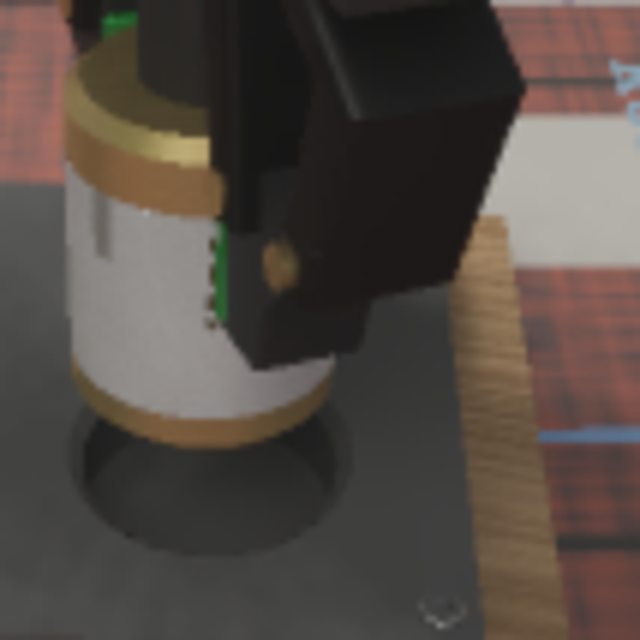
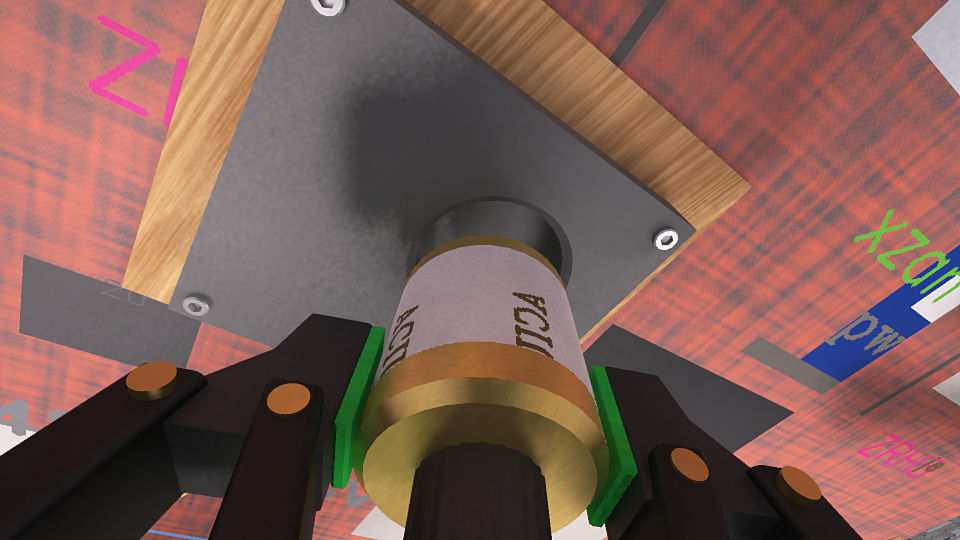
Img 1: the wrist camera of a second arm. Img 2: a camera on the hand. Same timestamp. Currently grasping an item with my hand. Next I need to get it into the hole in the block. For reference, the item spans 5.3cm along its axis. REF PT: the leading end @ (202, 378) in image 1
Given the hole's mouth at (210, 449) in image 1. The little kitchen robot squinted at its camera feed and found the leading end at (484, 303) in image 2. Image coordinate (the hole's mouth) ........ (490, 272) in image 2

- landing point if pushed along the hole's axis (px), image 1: (201, 440)
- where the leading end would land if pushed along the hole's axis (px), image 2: (480, 273)

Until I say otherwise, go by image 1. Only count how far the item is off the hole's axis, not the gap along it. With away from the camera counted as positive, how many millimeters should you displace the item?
-1.8 mm

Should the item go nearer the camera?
Yes

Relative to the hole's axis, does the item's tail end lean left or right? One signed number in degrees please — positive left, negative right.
0
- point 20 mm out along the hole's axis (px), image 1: (213, 337)

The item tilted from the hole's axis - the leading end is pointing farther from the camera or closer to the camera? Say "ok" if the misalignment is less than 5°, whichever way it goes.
closer
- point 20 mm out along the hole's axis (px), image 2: (499, 330)
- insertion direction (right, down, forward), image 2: [-0.07, -0.56, 0.82]
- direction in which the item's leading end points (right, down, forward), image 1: [-0.02, 0.68, 0.73]
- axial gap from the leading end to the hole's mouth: 11.4 mm
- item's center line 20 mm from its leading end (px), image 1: (207, 243)
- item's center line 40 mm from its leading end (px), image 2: (479, 474)
